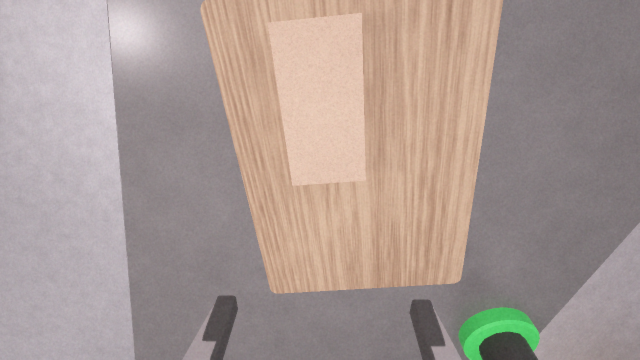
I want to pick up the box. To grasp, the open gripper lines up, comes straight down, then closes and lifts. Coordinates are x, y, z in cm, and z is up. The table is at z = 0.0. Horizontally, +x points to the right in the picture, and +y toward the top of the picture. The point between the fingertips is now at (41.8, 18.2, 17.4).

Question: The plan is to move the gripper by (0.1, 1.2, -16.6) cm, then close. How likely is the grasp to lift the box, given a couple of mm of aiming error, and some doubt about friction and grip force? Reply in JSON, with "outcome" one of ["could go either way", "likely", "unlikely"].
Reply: {"outcome": "likely"}

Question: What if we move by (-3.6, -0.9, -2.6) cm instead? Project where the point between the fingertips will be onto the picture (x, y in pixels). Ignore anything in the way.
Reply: (253, 272)

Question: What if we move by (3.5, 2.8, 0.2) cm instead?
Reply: (419, 256)

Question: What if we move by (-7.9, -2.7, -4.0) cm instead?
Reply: (187, 276)

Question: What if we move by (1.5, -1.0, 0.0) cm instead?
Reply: (358, 320)

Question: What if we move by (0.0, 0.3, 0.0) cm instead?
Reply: (323, 299)

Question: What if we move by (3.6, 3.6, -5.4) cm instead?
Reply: (395, 170)

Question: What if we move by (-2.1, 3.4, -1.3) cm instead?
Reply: (271, 218)
